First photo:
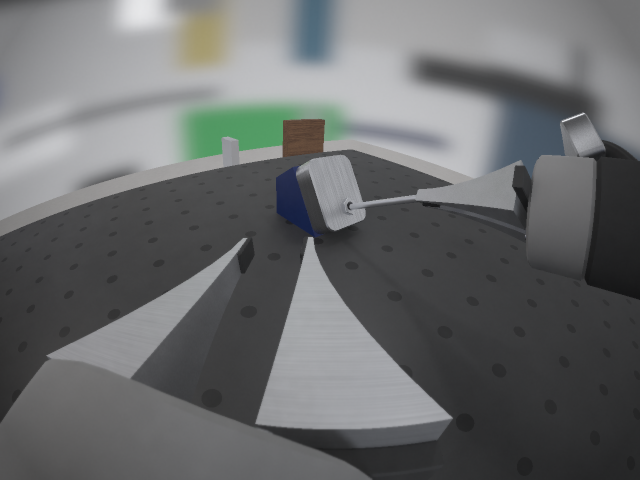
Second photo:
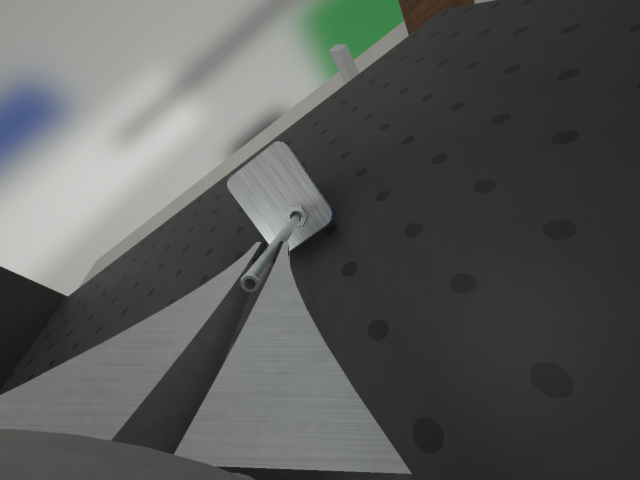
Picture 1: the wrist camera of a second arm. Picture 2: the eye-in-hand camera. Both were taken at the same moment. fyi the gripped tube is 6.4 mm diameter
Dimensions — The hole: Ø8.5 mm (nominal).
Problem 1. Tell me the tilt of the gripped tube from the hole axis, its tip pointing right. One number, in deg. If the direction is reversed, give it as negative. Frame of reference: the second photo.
-1

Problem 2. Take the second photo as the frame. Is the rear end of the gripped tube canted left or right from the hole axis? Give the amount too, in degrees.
Right, 1°

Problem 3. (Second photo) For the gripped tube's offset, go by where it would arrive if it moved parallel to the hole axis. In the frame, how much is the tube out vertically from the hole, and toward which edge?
1.4 mm, toward the bottom edge

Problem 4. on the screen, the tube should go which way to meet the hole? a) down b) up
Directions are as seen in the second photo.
b

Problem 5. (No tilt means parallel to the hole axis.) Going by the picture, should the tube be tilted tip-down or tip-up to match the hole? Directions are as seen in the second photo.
tip-down
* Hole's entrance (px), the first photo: (350, 206)
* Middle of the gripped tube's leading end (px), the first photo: (351, 206)
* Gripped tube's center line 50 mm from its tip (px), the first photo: (388, 202)
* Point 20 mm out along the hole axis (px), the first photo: (364, 202)
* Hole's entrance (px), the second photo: (296, 217)
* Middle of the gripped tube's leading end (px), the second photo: (295, 218)
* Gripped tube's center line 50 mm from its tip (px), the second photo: (286, 232)
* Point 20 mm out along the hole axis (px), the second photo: (292, 218)
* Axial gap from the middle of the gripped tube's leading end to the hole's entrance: 2.1 mm
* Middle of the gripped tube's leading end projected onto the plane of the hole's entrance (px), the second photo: (296, 218)
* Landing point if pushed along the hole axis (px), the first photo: (350, 207)
